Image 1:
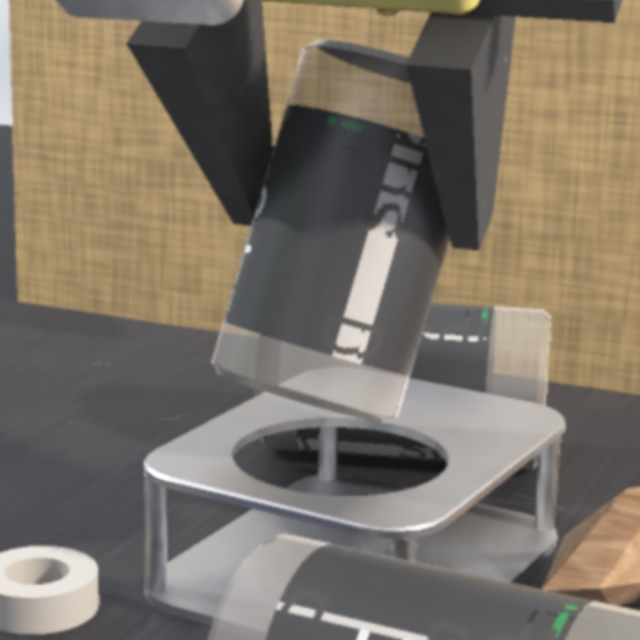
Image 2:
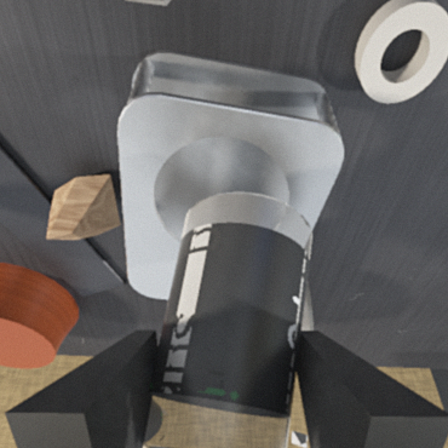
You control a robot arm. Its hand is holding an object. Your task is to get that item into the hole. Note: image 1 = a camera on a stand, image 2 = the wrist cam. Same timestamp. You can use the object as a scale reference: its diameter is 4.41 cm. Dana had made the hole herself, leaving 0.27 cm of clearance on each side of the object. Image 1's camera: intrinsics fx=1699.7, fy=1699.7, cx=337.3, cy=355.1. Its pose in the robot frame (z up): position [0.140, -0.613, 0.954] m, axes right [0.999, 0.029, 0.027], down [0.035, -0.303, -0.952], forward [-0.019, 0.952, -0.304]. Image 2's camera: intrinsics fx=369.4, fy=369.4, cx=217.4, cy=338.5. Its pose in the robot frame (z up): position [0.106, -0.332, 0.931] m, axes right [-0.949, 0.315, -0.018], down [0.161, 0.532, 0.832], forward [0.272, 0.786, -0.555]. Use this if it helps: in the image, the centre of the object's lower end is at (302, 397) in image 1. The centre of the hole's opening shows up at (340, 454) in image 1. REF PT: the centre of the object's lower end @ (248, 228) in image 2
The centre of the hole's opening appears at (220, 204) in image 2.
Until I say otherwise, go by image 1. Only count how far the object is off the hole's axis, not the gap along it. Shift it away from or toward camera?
Toward
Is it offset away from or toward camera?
Away
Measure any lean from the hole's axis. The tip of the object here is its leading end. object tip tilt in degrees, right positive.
-14.8
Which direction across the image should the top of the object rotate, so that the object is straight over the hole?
Left
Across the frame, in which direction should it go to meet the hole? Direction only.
right
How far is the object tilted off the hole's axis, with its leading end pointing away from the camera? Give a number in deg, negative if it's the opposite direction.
-15.8
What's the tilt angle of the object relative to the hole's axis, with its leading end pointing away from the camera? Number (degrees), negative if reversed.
-15.8
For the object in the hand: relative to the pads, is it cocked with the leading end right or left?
left
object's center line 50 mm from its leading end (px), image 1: (364, 186)
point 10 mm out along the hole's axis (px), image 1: (341, 413)
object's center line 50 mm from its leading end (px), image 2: (225, 367)
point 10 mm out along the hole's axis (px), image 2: (220, 222)
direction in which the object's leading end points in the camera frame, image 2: [0.17, -0.96, 0.24]
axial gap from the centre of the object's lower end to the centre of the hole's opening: 0.0121 m
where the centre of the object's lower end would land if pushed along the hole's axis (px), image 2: (247, 206)
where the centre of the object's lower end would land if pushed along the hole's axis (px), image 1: (301, 447)
